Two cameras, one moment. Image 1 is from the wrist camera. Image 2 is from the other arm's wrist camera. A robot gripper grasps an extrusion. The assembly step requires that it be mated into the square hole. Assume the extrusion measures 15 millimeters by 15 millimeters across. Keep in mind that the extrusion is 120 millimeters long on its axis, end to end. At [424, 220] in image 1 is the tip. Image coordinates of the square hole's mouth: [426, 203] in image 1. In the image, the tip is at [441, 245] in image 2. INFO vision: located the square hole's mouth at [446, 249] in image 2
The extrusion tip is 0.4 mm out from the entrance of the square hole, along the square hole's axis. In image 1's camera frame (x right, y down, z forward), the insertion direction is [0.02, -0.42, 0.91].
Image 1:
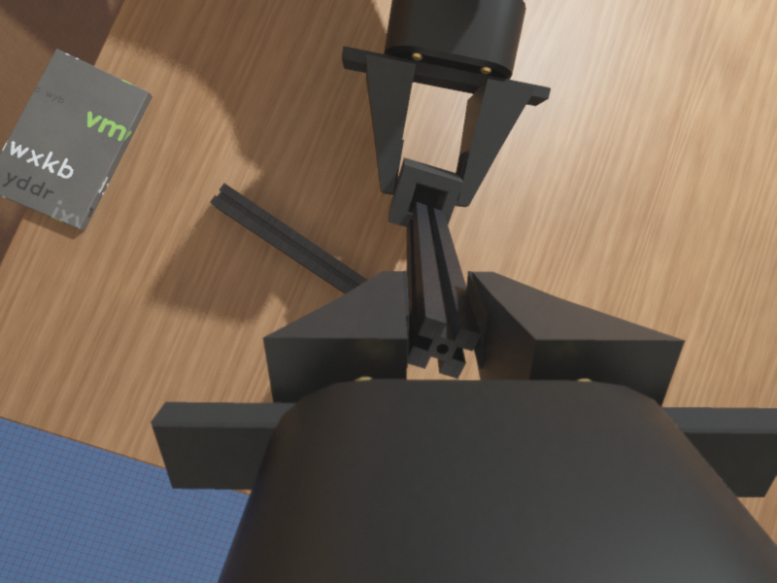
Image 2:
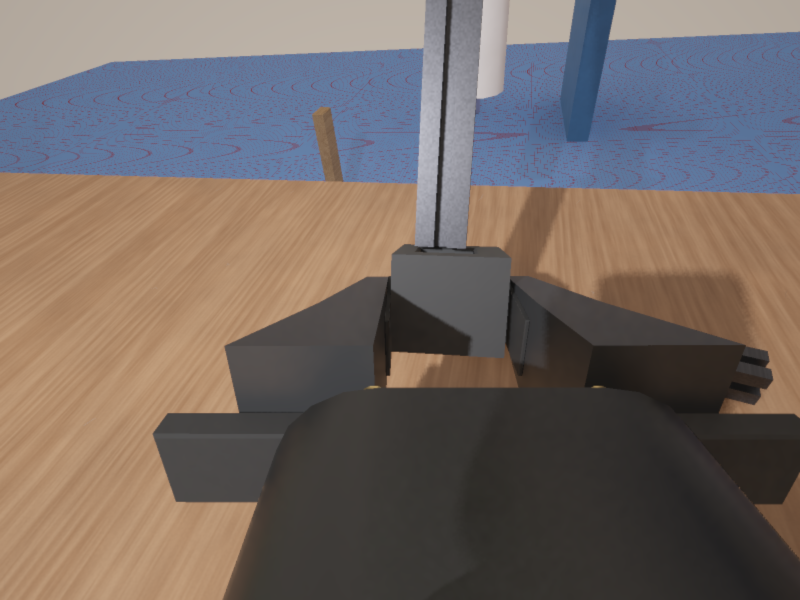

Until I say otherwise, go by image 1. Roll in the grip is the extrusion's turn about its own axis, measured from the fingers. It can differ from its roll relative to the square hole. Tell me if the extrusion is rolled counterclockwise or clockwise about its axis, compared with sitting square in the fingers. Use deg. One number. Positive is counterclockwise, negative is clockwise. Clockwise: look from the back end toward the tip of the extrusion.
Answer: -19
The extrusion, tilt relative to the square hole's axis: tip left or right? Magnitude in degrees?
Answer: 1° right
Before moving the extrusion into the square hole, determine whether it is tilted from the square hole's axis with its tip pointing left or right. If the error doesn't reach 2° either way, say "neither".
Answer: neither
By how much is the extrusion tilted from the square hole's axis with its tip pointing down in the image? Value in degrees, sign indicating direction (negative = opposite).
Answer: -1
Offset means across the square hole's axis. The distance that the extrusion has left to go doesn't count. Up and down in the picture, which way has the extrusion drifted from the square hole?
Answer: Down
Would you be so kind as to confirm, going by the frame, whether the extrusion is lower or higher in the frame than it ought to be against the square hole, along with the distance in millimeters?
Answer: Lower, 8.7 mm
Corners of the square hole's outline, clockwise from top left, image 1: [416, 183], [446, 192], [436, 222], [407, 213]
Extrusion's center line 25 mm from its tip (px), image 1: [427, 235]
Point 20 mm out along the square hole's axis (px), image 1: [429, 213]
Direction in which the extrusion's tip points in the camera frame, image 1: [0.04, -0.43, 0.90]
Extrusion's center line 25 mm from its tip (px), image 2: [446, 161]
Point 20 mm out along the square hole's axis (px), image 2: [449, 178]
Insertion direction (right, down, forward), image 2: [-0.02, 0.98, 0.22]
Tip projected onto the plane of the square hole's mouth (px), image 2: [441, 246]
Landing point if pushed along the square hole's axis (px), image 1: [424, 220]
